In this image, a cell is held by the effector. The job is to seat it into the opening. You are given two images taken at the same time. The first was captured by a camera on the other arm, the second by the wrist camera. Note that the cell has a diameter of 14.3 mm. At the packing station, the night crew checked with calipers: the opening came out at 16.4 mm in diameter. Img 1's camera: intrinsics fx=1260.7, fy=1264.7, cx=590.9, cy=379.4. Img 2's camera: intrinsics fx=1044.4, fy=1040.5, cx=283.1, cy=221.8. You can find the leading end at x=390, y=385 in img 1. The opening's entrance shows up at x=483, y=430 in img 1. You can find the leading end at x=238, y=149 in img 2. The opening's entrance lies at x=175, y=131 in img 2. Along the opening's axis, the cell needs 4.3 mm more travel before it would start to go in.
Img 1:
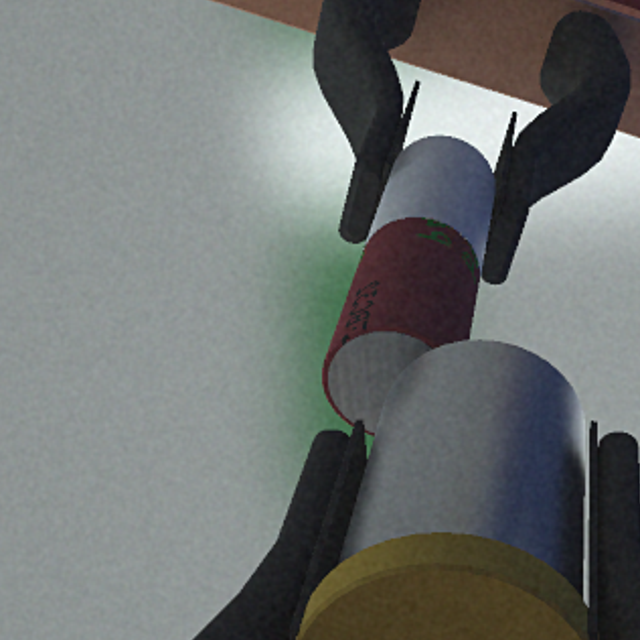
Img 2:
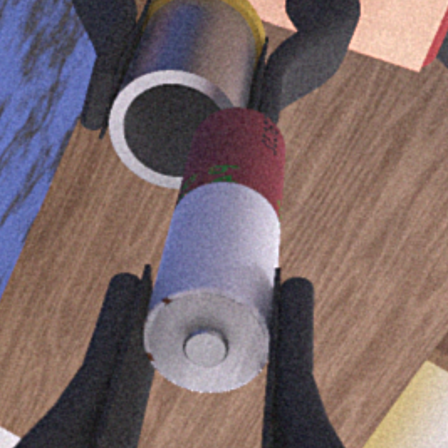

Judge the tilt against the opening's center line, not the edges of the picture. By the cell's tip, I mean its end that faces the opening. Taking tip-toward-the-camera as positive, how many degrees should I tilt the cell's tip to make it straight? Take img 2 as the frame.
3.2 degrees
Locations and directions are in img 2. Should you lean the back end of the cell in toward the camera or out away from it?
away
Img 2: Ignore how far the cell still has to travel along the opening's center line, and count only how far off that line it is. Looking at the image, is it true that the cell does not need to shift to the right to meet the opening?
Yes
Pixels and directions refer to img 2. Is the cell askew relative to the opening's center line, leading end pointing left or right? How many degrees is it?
0.0°
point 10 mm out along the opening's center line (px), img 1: x=491, y=380
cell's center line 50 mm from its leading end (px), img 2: x=206, y=343
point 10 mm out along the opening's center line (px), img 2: x=166, y=162
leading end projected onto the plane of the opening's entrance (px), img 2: x=241, y=136
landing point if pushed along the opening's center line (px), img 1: x=384, y=407
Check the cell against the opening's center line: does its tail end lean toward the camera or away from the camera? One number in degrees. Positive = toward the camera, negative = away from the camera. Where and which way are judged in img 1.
3.2
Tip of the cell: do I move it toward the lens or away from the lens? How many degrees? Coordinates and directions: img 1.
Toward the lens, 3.2°
